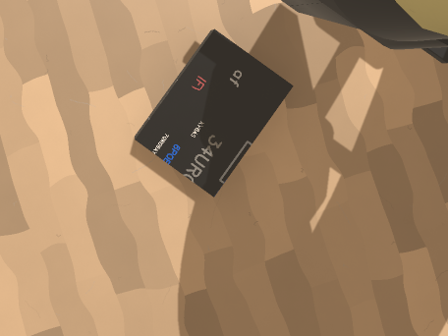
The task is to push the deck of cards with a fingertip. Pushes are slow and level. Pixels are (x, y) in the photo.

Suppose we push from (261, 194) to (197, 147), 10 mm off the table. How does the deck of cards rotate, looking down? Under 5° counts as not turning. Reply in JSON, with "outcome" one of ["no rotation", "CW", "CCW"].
{"outcome": "CW"}
